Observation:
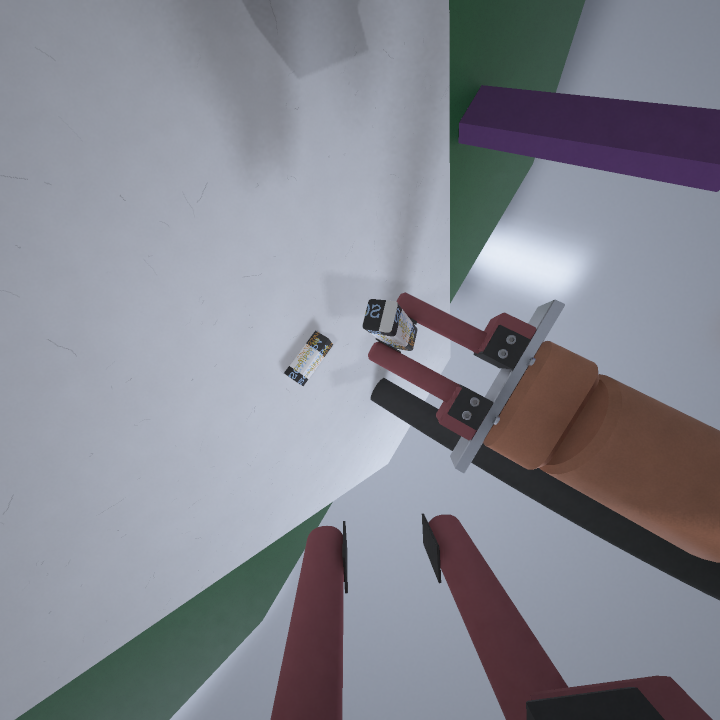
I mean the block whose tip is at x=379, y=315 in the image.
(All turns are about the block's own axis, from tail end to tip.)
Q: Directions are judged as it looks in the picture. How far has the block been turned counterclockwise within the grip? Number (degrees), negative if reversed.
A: +17
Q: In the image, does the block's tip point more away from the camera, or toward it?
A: Toward
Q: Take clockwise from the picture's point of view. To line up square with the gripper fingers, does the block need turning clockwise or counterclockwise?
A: Clockwise
